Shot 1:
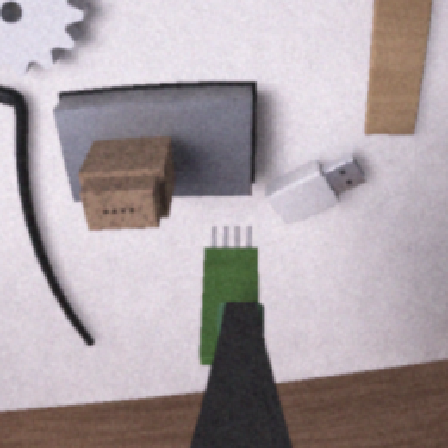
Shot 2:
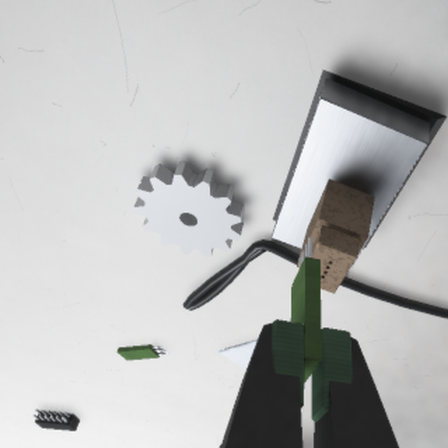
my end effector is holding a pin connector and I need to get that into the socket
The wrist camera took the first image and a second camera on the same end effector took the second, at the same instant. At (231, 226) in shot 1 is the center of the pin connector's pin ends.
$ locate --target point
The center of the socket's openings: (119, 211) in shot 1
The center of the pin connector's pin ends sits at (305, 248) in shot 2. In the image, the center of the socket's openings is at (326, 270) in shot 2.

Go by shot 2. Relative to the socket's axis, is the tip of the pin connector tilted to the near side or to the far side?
near side
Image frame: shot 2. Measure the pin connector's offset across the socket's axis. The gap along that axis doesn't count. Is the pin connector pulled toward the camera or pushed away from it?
pulled
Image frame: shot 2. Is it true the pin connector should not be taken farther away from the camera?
No
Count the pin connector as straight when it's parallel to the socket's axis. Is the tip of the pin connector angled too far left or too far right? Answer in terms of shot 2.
Too far left
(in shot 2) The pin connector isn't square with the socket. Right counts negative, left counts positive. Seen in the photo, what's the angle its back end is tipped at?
-11°
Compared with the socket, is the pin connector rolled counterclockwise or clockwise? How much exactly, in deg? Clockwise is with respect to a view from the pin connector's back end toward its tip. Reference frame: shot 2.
0°
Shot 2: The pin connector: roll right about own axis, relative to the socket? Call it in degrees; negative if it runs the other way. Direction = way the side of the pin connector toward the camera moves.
0
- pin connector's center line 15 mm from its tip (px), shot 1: (231, 282)
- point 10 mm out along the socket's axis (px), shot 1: (112, 233)
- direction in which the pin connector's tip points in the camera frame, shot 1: [0.00, -0.86, 0.51]
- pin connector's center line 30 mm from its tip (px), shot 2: (305, 359)
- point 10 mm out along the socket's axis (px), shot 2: (321, 292)
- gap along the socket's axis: 25 mm
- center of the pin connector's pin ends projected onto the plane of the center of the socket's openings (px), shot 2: (322, 183)
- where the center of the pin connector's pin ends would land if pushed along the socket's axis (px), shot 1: (232, 169)
